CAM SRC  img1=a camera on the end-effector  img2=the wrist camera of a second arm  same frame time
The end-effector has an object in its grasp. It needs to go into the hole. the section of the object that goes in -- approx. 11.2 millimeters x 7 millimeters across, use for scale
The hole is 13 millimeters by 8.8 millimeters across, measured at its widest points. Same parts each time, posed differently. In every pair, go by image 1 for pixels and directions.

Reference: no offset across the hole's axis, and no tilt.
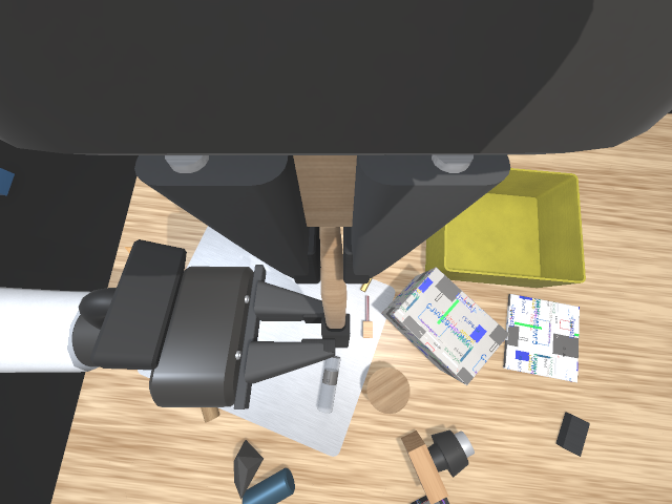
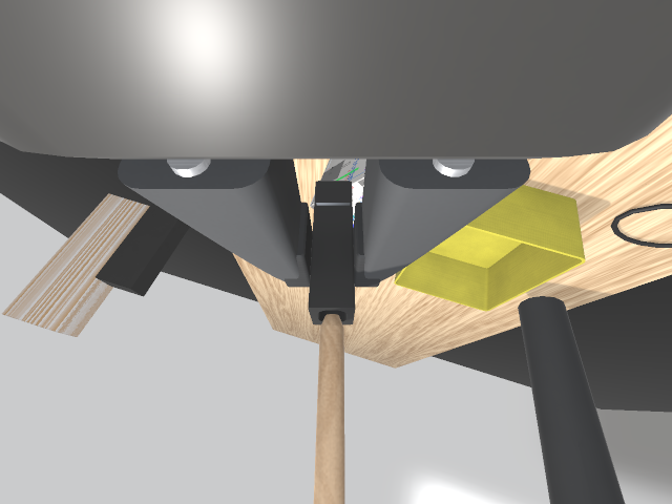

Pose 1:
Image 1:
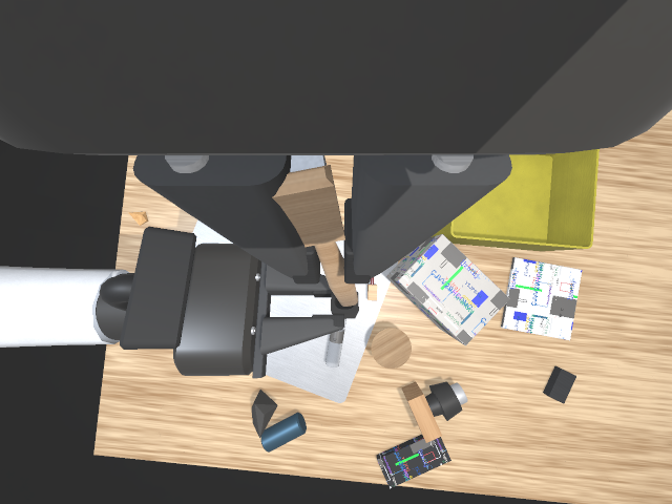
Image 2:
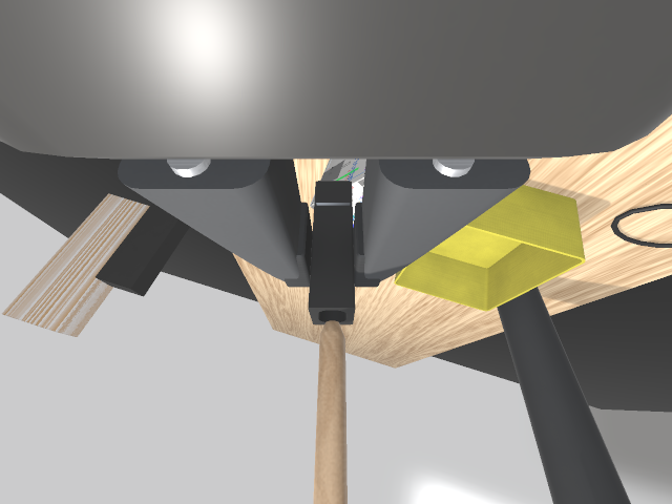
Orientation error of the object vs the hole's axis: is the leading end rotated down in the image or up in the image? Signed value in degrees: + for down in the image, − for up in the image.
0

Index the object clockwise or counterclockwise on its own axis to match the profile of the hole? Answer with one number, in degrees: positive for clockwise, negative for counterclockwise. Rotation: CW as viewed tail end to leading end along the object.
+9

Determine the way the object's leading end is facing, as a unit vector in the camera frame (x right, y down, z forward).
[0.09, 0.29, 0.95]

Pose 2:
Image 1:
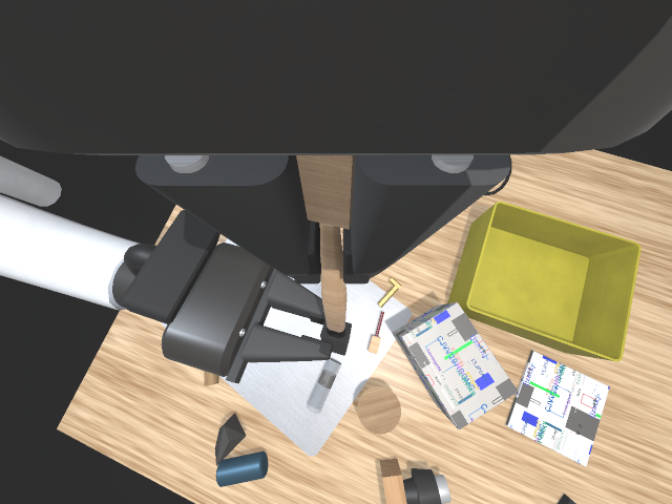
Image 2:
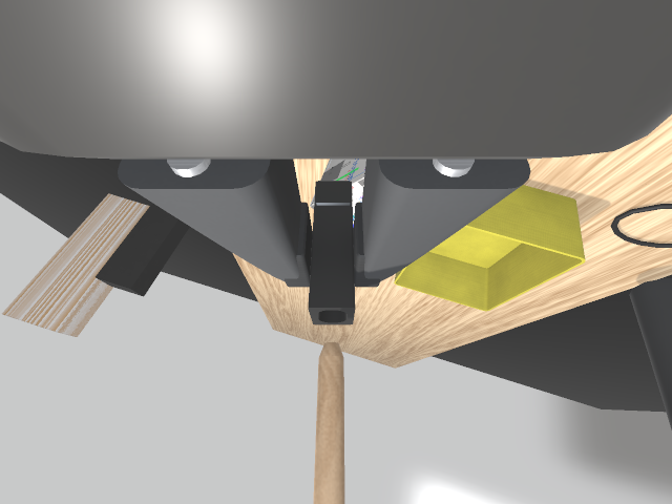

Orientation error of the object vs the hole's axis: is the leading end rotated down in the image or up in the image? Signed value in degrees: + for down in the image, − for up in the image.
0

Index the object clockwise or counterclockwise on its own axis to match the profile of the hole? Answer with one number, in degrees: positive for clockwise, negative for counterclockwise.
0

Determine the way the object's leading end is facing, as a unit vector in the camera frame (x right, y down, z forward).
[0.00, 0.47, 0.88]
